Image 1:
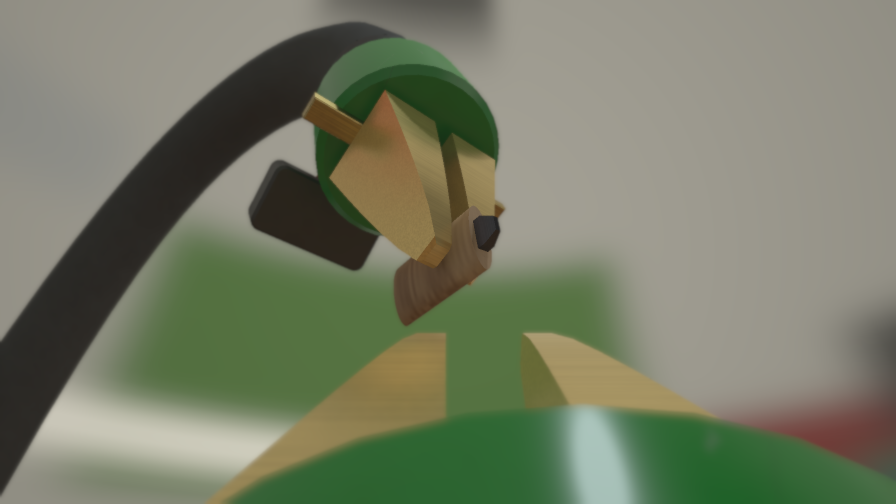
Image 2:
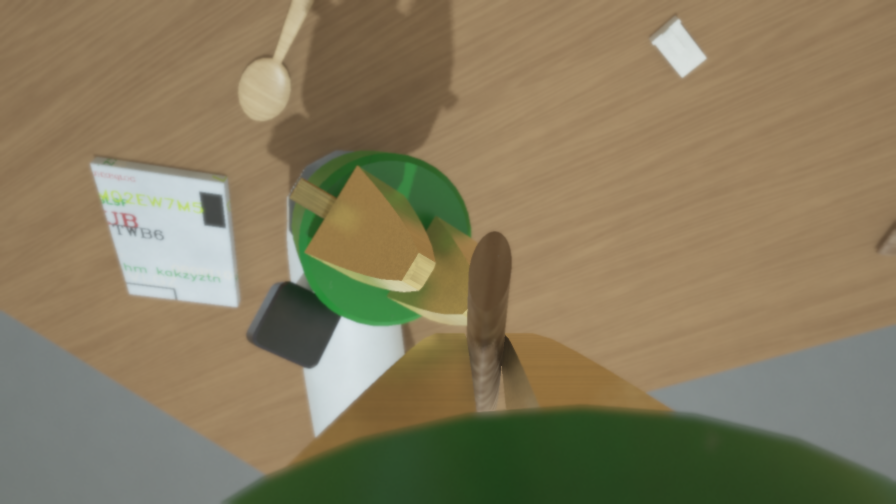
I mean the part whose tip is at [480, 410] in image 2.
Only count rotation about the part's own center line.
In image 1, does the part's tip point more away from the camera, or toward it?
Toward
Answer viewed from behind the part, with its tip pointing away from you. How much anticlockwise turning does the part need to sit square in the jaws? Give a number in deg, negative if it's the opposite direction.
9
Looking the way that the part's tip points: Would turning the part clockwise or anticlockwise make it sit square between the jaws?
Anticlockwise
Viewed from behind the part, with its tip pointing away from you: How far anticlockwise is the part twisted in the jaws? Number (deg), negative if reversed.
-9
